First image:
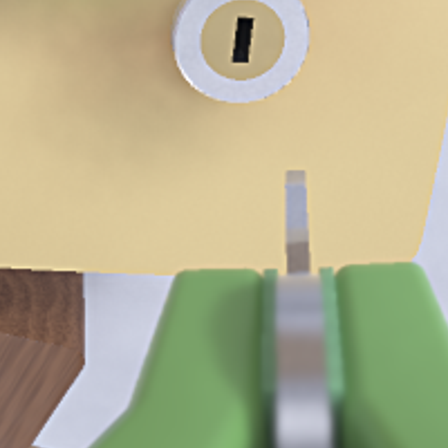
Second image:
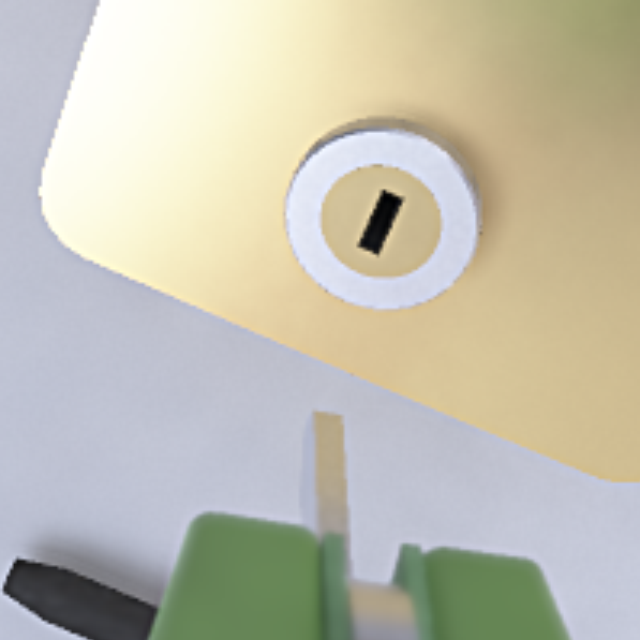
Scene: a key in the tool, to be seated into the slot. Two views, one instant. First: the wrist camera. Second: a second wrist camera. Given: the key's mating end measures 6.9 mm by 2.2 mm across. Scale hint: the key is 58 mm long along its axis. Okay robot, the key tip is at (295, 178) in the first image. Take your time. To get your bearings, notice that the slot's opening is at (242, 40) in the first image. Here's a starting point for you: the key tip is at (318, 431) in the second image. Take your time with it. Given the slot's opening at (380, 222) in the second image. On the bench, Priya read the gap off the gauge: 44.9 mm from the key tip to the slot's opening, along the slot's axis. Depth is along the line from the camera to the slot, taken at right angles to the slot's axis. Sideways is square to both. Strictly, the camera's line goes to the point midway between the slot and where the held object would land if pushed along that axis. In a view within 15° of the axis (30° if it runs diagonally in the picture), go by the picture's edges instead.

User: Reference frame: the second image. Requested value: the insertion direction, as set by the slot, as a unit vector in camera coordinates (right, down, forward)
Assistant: [0.17, -0.38, 0.91]

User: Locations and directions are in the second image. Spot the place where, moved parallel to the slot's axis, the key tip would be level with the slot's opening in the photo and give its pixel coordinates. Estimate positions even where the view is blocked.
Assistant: (392, 215)

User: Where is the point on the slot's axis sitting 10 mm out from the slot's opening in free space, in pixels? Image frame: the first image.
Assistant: (253, 62)

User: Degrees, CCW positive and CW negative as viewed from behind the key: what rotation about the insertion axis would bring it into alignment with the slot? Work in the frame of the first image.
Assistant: -10°

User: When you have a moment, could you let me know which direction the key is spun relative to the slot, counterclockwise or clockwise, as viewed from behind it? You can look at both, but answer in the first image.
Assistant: Counterclockwise

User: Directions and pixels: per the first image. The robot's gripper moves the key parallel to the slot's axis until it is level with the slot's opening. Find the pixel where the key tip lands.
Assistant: (235, 47)

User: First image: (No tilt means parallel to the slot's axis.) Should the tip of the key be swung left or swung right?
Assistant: It should be swung left.

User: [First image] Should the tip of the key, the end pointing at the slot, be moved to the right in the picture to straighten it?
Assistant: No

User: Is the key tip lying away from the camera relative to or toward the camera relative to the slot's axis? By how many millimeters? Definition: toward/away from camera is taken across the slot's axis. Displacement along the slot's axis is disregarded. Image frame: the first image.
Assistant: away, 0.6 mm

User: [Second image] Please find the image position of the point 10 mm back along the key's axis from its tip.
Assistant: (321, 500)

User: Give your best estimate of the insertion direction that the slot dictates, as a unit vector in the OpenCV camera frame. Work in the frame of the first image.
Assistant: [-0.19, -0.32, 0.93]

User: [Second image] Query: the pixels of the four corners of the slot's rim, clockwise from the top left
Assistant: (382, 188), (404, 198), (378, 255), (357, 246)

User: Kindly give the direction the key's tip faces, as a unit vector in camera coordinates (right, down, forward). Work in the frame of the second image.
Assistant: [-0.01, -0.38, 0.93]

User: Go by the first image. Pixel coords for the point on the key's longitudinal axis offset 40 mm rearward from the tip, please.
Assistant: (303, 420)
